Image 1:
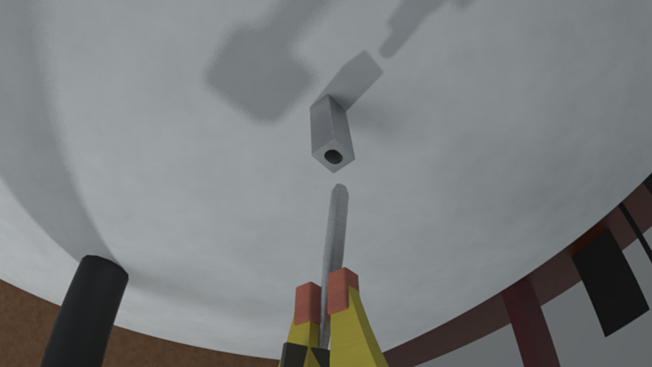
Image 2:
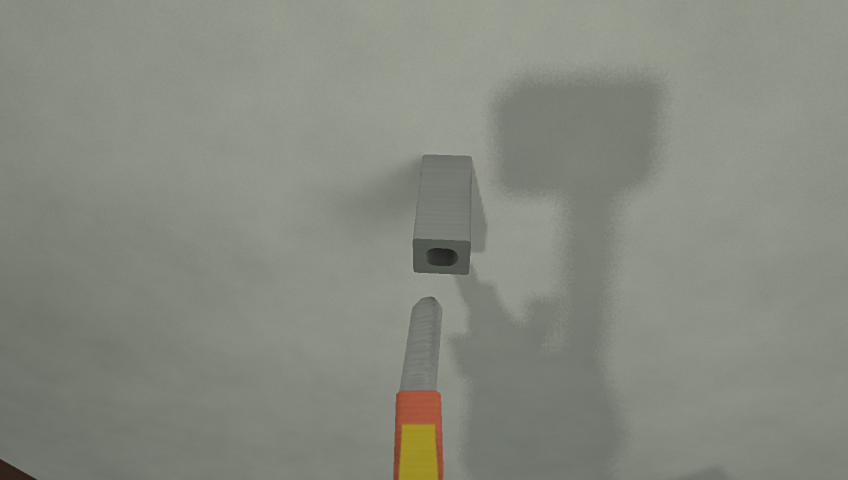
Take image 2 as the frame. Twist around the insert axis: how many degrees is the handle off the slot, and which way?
15°, counterclockwise
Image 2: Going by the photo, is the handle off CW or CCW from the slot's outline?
It's off 15° CCW.
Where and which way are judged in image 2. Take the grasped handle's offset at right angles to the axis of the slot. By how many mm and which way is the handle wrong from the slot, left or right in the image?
3 mm left
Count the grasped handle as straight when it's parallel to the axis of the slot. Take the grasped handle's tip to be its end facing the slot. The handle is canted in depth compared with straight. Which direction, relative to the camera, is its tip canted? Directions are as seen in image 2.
Away from the camera
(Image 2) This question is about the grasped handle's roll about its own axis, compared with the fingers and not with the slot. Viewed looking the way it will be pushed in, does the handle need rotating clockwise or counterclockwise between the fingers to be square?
clockwise
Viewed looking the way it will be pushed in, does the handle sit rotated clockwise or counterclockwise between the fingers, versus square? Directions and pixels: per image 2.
counterclockwise
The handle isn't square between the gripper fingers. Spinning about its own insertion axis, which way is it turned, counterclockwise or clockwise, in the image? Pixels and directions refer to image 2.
counterclockwise
